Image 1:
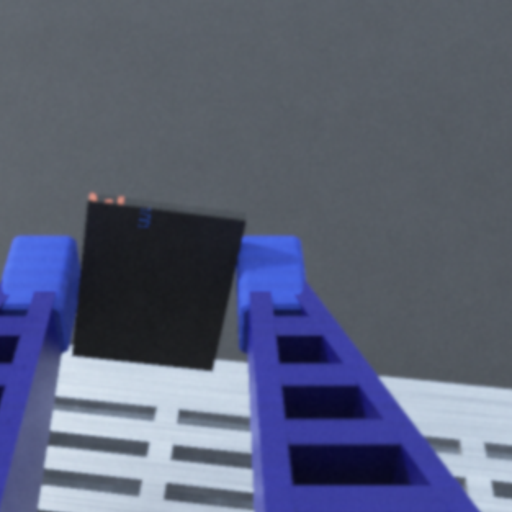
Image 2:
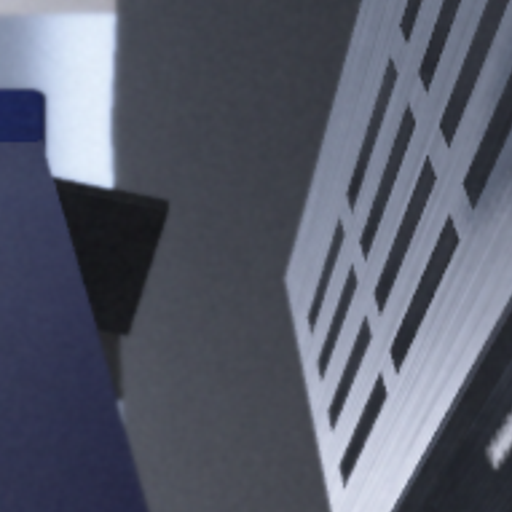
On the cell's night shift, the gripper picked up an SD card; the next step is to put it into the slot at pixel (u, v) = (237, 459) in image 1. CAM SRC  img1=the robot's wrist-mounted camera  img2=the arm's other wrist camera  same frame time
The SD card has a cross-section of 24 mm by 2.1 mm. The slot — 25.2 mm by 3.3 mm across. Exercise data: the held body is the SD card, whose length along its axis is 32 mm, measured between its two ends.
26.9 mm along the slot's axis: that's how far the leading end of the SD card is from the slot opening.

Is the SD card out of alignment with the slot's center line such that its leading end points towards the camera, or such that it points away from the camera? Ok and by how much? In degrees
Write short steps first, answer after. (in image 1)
If it were straight, the SD card would be seen about 38° from end-on
It's seen about 45° from end-on
Its rear end leans 45 - 38 = 7° away from the camera, so its leading end points towards the camera
Answer: 7° towards
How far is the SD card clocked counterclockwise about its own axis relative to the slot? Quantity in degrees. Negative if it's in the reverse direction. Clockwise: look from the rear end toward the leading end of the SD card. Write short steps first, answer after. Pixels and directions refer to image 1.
Across its leading end, its midline runs from [72, 352] to [212, 368]
Matched to the slot, that would run from [74, 346] to [212, 374]
So it's rolled about 7° counterclockwise
Answer: 7
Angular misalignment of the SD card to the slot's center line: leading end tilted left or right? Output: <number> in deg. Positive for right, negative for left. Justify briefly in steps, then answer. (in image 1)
Leading end at [142, 360]
30 mm back along its center line: [166, 217]
If it were straight, that would be at [133, 230]
The difference has a component of 32.5 px right
At about 6.68 px/mm, that's 32.5 / 6.68 = 4.9 mm
Its rear end leans asin(4.9 / 30) = 9° that way, so its leading end points left
Answer: -9
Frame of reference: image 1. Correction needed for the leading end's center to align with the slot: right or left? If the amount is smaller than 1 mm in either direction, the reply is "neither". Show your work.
Leading end at [142, 360], slot at [237, 459]
Gap along the axis ≈ 26.9 mm
Pushed straight in, it lands at [149, 450]
Its miss has a component of 87.7 px left
Scale that way ≈ 5.29 px/mm
Offset = 87.7 / 5.29 = 16.6 mm
Answer: right
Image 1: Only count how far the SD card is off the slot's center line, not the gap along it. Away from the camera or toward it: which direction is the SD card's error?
Away from the camera.
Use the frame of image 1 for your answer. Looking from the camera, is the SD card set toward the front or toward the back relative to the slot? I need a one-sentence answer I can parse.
It is set toward the back.
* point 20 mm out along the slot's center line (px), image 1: [240, 394]
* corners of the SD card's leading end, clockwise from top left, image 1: [73, 348], [212, 363], [212, 372], [71, 357]
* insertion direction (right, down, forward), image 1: [0.00, 0.82, 0.58]
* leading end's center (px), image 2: [148, 271]
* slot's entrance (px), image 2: [385, 187]
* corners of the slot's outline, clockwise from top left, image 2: [408, 101], [416, 123], [365, 263], [359, 241]
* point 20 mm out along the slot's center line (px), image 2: [215, 186]
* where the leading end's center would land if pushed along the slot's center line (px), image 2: [355, 272]
